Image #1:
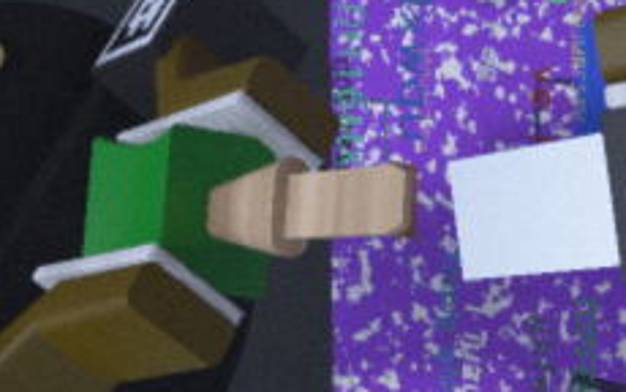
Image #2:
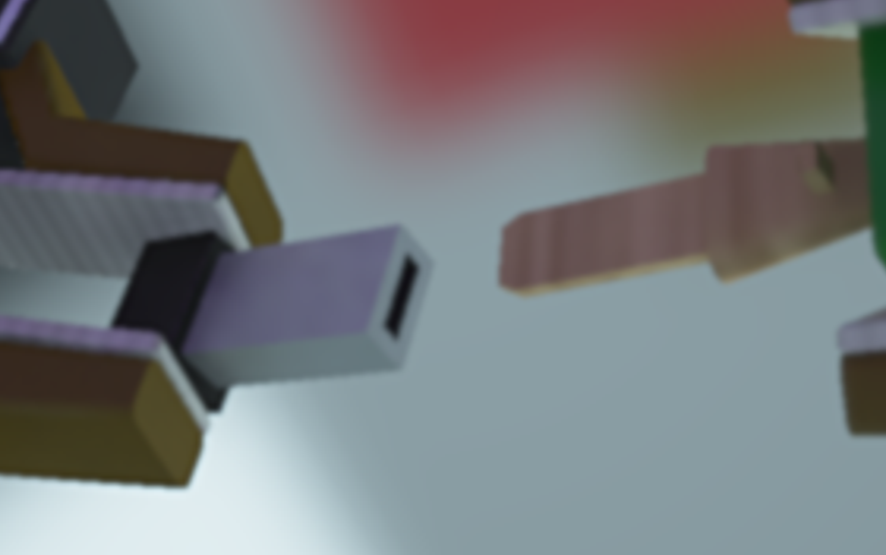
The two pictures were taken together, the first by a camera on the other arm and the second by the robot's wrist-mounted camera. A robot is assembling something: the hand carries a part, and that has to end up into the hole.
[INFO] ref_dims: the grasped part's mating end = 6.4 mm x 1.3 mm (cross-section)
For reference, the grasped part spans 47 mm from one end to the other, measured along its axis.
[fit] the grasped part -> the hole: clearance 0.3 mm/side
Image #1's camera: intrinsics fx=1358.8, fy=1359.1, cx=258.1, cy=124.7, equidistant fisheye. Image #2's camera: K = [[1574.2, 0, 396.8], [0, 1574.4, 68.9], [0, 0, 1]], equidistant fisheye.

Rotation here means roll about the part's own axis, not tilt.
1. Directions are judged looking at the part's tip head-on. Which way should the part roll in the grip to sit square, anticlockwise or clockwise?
clockwise

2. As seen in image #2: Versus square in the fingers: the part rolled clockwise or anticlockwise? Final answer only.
clockwise

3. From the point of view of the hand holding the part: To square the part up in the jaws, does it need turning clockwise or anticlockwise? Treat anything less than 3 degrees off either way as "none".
anticlockwise

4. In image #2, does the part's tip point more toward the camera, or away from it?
away
